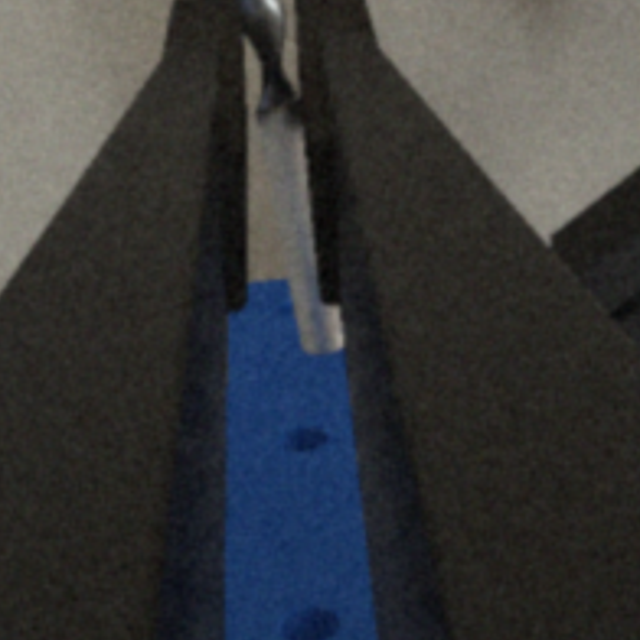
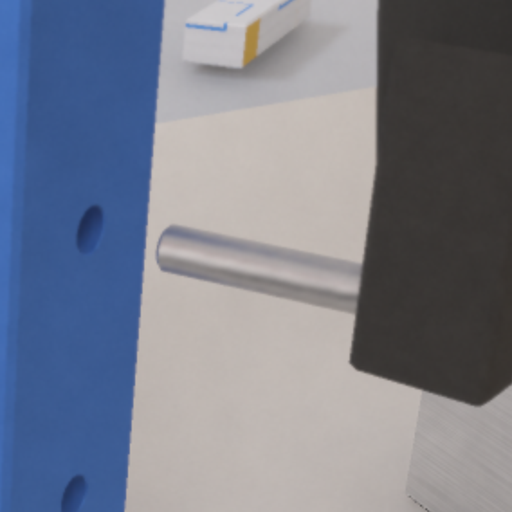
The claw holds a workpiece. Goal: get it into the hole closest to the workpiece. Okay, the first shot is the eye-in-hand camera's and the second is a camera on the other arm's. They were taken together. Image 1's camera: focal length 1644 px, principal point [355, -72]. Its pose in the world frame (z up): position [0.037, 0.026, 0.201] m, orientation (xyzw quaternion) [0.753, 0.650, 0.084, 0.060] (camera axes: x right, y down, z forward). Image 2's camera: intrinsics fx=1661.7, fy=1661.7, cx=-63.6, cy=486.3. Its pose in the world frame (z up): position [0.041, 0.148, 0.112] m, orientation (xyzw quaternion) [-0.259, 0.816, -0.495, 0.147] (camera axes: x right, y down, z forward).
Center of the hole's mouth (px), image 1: [303, 437]
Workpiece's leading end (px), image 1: [326, 346]
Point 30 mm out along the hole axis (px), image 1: [273, 131]
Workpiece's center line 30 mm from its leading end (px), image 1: [264, 34]
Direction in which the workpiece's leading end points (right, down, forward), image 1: [0.17, 0.96, 0.20]
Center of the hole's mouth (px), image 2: [91, 230]
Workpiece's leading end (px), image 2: [164, 246]
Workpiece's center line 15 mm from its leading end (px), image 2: [325, 281]
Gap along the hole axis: 9.6 mm
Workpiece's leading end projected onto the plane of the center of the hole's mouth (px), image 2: [74, 223]
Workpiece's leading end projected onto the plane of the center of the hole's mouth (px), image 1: [335, 442]
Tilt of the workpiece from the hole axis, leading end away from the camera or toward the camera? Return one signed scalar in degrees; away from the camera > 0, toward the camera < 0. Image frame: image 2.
-5
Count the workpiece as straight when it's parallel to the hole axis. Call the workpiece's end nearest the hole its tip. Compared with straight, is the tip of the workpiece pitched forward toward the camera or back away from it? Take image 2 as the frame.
The tip is pitched forward toward the camera.
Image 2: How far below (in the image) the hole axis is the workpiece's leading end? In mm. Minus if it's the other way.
-0.2
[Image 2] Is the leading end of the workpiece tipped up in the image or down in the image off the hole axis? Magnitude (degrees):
Down, 2 degrees
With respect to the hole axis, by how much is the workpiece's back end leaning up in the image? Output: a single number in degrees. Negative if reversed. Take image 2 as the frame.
2
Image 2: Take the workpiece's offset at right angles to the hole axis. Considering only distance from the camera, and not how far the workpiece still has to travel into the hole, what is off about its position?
It is too close to the camera
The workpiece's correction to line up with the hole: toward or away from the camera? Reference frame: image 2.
Away
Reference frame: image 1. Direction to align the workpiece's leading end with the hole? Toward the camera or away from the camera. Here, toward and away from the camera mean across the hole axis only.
Away
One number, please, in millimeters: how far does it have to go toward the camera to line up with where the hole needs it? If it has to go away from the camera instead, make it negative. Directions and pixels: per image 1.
-1.5 mm
